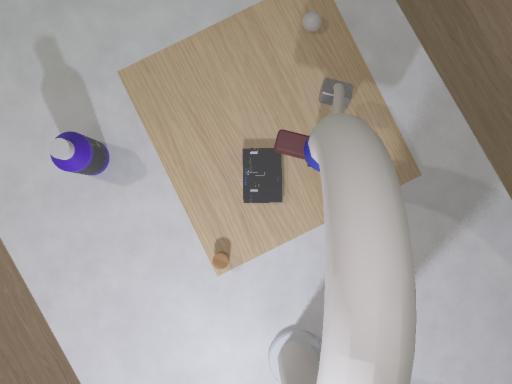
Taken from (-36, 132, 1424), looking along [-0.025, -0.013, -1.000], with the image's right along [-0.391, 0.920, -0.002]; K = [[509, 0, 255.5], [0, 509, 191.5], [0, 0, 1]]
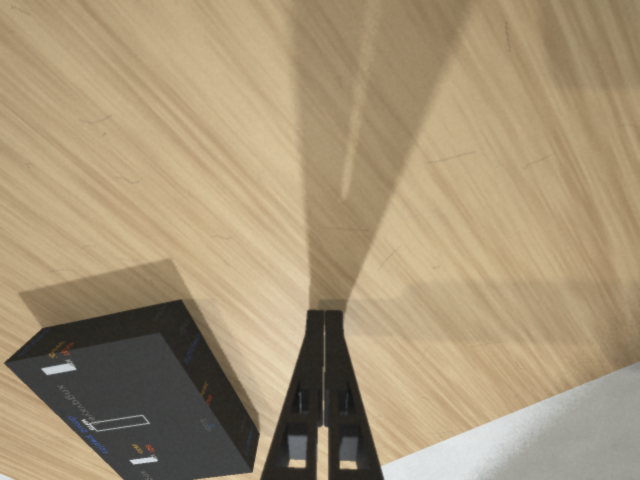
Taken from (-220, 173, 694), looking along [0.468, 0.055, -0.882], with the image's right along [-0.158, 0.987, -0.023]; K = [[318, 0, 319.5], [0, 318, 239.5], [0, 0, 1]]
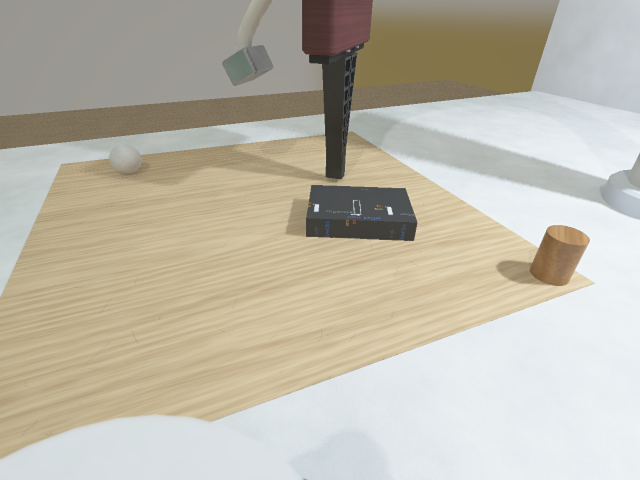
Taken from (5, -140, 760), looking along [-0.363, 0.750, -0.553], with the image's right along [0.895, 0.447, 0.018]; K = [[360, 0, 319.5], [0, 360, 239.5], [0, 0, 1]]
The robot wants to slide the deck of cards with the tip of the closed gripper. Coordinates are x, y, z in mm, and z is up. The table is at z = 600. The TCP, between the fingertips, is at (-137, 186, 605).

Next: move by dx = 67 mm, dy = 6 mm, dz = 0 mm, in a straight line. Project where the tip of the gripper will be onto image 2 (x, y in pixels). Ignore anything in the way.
(313, 435)

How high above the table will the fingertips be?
5 mm

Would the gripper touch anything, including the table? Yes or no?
No
